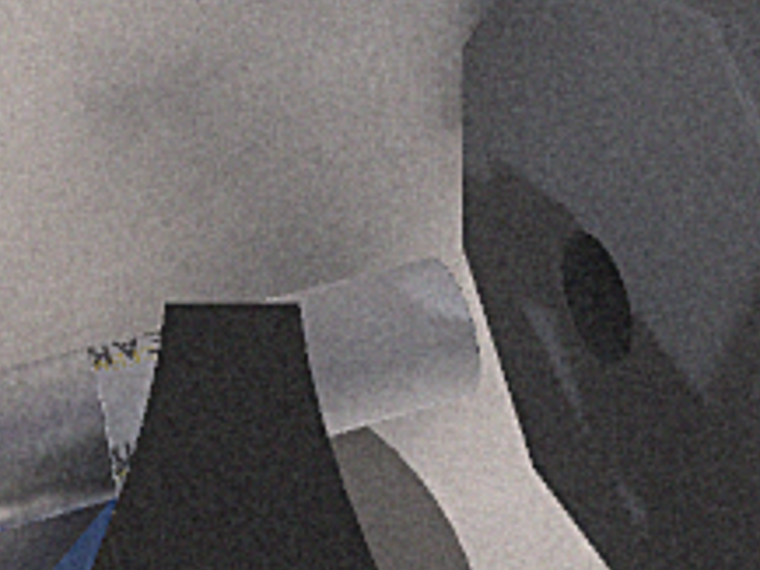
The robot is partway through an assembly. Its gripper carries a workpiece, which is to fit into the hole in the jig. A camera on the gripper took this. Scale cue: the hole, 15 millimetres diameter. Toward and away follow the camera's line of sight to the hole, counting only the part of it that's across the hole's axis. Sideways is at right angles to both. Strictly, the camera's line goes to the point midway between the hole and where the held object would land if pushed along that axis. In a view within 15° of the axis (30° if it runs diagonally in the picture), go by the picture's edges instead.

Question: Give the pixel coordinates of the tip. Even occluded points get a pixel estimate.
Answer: (453, 323)
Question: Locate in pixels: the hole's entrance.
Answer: (595, 297)
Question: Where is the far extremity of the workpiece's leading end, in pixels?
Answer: (433, 327)
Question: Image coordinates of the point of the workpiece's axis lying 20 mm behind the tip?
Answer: (274, 372)
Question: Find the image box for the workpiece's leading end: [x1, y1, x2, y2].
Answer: [425, 256, 483, 393]
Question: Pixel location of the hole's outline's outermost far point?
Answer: (566, 303)
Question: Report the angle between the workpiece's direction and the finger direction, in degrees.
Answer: 74°
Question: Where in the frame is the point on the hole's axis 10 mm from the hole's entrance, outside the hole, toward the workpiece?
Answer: (516, 313)
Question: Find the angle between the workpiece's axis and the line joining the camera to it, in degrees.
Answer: 72°
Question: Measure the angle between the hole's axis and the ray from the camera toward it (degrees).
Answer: 63°
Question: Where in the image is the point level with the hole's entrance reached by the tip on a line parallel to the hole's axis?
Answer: (620, 288)
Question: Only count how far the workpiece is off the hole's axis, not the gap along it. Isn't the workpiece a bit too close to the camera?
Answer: Yes
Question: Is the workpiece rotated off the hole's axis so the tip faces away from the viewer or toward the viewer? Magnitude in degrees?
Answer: Toward, 2°
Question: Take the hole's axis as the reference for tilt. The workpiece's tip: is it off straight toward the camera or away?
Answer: Toward, by 2°.
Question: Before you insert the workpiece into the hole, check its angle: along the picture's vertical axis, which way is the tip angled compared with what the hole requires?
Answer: Up
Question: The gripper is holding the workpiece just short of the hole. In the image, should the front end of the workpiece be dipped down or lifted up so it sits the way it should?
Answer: down
